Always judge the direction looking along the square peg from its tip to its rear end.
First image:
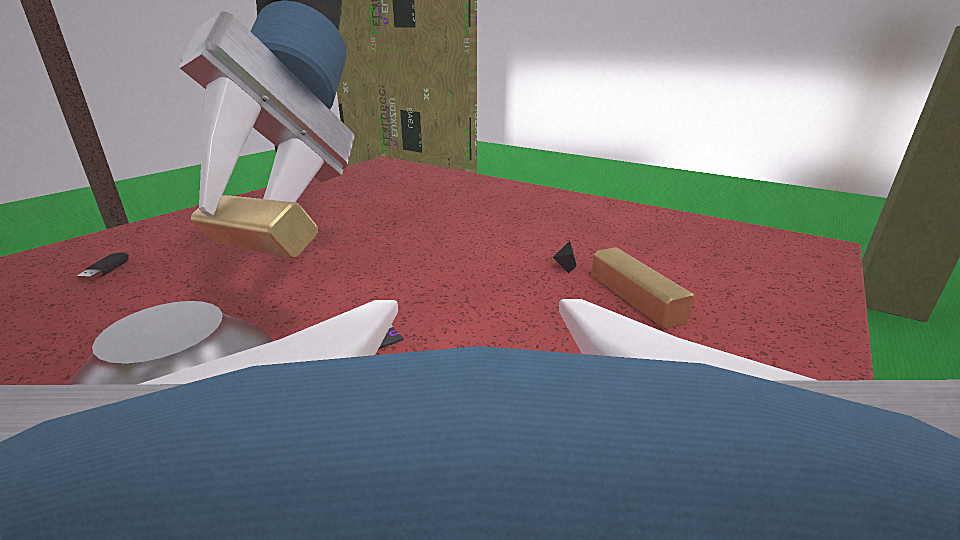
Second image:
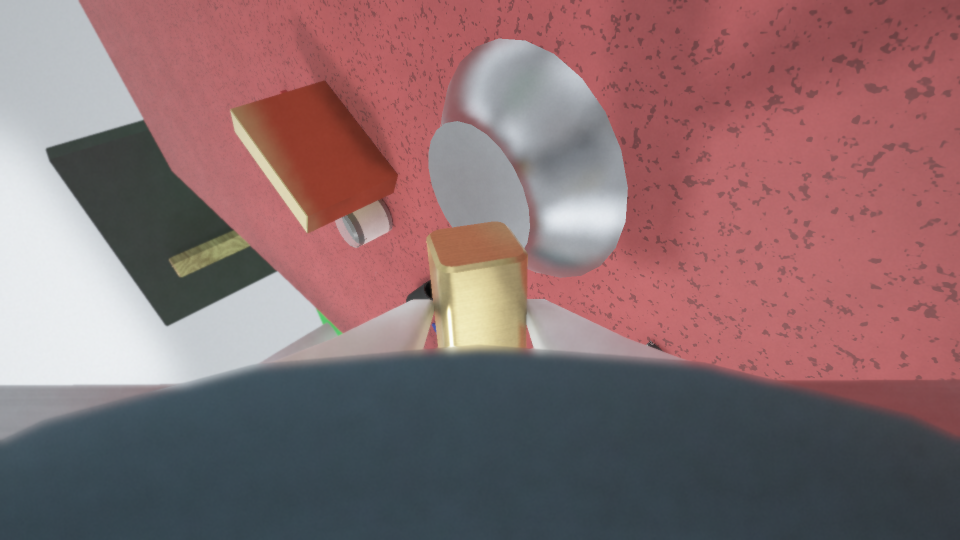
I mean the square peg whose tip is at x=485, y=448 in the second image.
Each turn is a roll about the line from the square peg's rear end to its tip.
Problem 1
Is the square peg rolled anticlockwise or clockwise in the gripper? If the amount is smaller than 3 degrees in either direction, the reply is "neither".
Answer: clockwise
